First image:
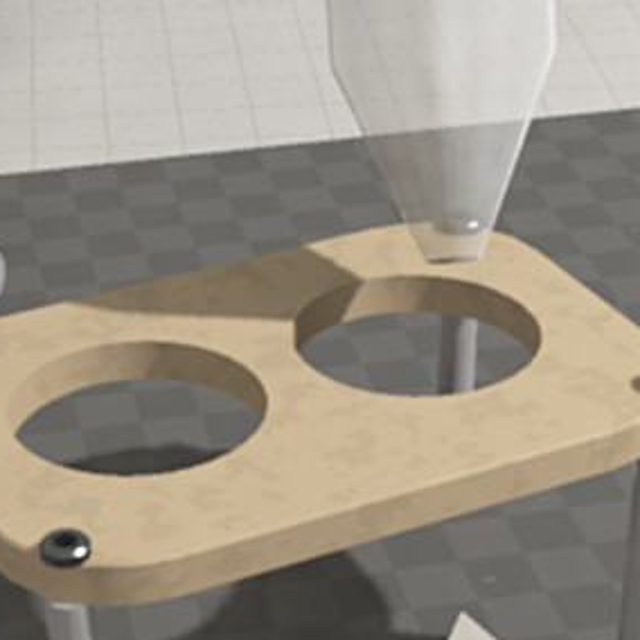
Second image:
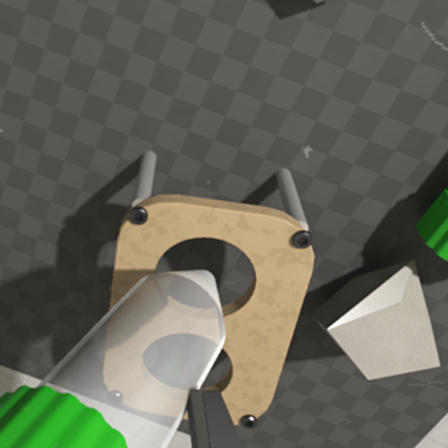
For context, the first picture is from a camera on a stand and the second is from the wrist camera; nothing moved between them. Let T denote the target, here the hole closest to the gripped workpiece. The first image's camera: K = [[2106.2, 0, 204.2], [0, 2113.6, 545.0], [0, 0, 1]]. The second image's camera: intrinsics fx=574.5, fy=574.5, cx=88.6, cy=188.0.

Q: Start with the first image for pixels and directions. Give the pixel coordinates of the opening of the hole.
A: (415, 333)
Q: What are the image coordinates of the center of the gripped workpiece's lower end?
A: (453, 260)
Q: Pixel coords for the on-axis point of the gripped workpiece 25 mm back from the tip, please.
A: (441, 45)
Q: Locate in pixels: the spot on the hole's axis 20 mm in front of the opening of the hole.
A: (420, 179)
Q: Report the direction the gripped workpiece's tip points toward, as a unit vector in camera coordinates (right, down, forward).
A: [0.08, 0.97, 0.24]
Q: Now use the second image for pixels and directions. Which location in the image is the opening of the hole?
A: (204, 279)
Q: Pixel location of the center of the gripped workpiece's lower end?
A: (203, 280)
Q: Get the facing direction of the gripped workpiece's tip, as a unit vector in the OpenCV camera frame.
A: [0.48, -0.30, 0.82]
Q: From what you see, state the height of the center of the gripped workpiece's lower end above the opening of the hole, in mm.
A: 8 mm
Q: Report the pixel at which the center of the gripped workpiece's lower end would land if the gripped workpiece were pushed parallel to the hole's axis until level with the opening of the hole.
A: (203, 264)
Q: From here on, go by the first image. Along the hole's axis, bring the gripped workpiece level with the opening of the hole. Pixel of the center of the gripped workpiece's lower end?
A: (450, 318)
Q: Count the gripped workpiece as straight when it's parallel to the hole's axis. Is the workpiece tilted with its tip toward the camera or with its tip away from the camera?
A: It's tilted 20° with its tip toward the camera.
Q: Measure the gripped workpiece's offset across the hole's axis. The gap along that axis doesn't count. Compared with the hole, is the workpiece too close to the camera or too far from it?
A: Too far
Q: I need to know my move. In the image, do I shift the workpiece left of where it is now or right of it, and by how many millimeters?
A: Left of it, 4 mm
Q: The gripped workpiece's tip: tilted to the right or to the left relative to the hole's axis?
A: right
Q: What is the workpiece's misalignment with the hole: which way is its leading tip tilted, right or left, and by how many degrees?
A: Right, 5 degrees
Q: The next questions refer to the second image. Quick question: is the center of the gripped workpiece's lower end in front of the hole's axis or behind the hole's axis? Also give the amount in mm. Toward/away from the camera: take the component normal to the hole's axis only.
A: in front, 6 mm
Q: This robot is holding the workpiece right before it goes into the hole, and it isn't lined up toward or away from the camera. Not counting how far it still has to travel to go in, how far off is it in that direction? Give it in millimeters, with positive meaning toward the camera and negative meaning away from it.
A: +6 mm
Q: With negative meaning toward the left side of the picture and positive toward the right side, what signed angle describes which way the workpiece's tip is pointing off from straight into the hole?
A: +19°
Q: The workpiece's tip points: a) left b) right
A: b
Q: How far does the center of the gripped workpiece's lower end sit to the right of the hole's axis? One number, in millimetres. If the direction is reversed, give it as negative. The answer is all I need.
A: 0
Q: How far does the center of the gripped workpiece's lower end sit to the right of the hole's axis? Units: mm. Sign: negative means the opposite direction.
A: 0
